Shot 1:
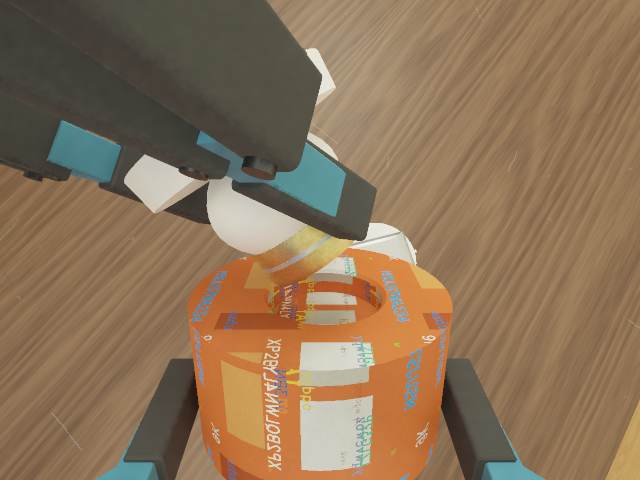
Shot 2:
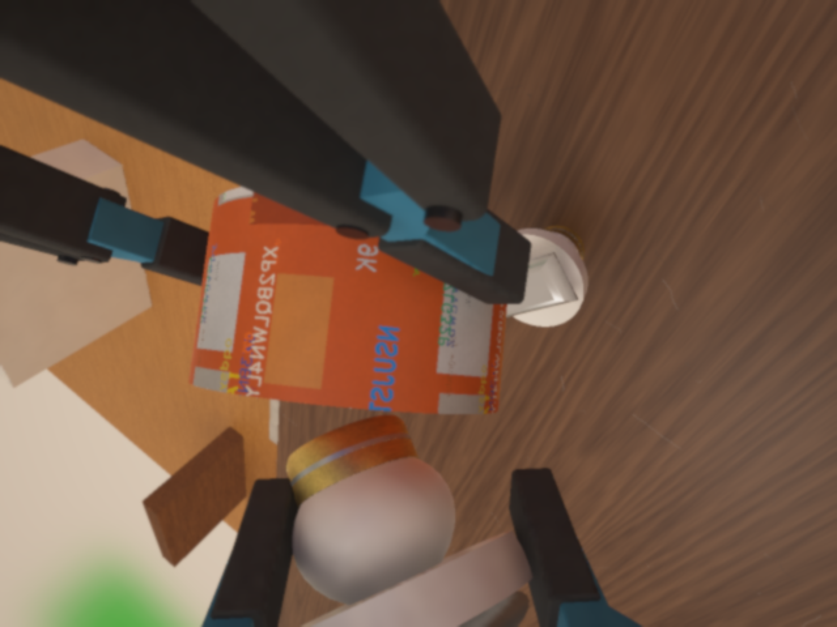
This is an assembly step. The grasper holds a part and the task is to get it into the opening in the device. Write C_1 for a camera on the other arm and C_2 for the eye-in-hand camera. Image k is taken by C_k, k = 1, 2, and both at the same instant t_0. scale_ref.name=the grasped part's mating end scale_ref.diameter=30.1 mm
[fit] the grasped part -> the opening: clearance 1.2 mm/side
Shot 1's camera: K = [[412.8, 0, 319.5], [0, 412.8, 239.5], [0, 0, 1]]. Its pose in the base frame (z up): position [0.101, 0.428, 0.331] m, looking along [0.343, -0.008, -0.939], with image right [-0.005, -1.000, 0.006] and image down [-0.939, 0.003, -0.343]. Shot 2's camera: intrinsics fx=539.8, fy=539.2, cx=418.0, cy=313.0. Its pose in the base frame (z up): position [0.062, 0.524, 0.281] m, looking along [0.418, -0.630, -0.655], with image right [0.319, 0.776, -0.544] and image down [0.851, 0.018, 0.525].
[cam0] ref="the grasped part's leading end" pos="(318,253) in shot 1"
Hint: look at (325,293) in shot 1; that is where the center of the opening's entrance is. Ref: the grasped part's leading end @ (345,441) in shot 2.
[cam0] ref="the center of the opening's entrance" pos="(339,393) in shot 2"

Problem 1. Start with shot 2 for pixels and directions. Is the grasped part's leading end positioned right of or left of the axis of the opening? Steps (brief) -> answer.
Tip at (345,441), opening at (339,393)
Gap along the axis ≈ 11.3 mm
Pushed straight in, it lands at (350,394)
Its miss has a component of 10.9 px right
Scale that way ≈ 4.1 px/mm
Offset = 10.9 / 4.1 = 2.7 mm
So: right

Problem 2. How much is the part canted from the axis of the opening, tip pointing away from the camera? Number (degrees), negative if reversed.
23

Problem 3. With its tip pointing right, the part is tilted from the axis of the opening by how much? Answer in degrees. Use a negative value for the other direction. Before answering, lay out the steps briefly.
Tip at (345,441)
30 mm back along its center line: (390,566)
If it were straight, that would be at (330,568)
The difference has a component of 56.0 px right
At about 4.34 px/mm, that's 56.0 / 4.34 = 12.9 mm
Its rear end leans asin(12.9 / 30) = 25° that way, so its tip points left
So: -25
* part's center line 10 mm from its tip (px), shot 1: (297,224)
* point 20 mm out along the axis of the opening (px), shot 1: (325,225)
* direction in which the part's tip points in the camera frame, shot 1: [0.56, 0.80, 0.22]
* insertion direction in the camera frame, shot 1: [0.00, 0.94, 0.33]
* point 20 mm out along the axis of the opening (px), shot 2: (330,476)
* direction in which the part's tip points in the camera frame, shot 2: [-0.39, -0.84, 0.38]
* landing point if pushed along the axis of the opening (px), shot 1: (318,290)
